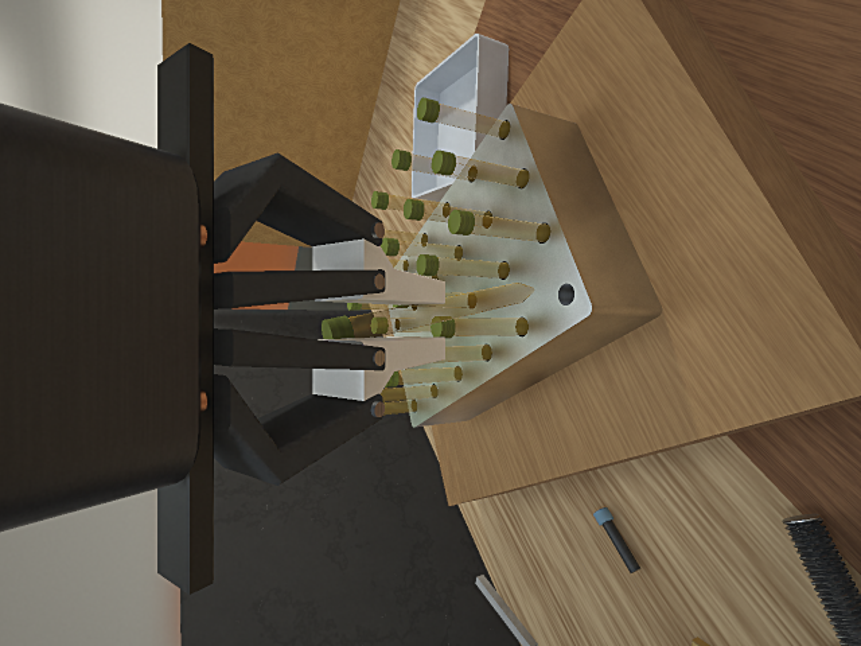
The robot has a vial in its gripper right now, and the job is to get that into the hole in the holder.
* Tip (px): [532, 289]
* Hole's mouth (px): [566, 294]
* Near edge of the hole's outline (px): [574, 294]
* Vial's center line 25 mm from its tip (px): [488, 299]
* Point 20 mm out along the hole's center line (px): [533, 293]
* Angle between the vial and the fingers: 27°
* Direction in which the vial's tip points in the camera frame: [0.85, -0.20, 0.49]
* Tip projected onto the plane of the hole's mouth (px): [571, 291]

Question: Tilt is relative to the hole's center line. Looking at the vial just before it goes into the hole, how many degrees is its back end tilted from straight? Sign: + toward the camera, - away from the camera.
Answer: +2°

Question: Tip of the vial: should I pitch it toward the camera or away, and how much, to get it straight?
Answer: Toward, 2°

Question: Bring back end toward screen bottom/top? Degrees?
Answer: Toward screen top, 11°

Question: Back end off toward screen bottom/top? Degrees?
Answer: Toward screen bottom, 11°

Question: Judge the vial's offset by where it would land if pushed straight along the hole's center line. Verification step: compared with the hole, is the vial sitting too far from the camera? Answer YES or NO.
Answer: NO

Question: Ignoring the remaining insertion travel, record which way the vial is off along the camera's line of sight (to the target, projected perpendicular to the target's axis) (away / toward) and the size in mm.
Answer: Toward, 2.9 mm
